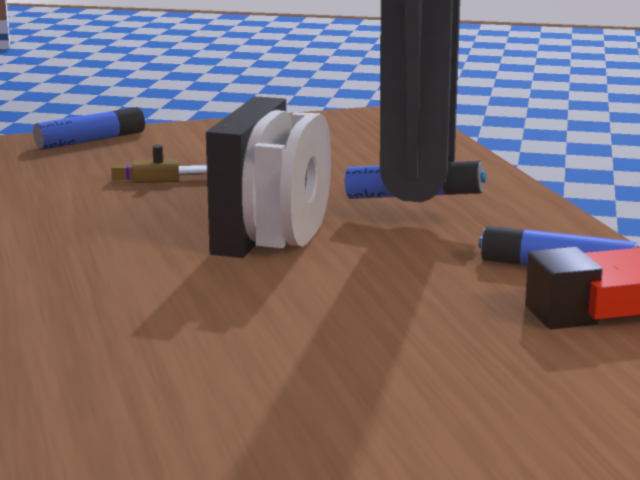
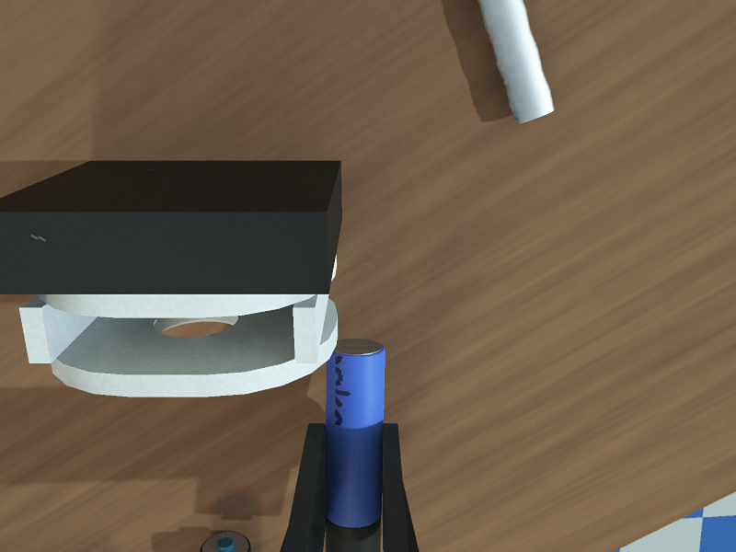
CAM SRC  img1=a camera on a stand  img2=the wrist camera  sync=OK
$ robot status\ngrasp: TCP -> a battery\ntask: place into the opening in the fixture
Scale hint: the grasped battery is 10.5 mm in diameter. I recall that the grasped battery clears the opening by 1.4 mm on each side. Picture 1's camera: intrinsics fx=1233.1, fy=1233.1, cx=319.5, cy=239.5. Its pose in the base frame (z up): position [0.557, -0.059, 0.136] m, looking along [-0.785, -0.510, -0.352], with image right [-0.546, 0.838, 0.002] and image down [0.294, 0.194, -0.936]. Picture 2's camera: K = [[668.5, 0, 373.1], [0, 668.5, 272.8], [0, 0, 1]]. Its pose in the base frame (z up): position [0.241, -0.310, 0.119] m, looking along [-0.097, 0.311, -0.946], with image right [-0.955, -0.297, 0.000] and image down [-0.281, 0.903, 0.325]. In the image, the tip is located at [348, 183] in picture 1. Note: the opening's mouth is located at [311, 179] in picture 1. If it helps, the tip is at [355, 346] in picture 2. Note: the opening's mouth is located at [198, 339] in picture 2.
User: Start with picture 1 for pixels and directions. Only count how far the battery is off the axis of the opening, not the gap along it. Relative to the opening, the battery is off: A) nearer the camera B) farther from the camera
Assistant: B

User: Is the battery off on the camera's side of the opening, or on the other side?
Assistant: the other side

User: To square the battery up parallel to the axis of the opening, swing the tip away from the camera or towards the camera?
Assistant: towards

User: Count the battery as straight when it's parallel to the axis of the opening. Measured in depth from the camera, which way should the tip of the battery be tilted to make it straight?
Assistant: Toward the camera

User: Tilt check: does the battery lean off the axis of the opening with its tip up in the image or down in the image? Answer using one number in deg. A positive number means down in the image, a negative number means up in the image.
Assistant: 7.3
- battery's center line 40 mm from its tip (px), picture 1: [469, 177]
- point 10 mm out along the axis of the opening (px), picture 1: [342, 182]
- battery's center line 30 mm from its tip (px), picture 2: [353, 500]
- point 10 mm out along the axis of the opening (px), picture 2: [203, 393]
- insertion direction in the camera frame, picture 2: [0.00, -0.95, -0.33]
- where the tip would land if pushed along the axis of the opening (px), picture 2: [355, 318]
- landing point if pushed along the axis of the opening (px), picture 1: [332, 181]
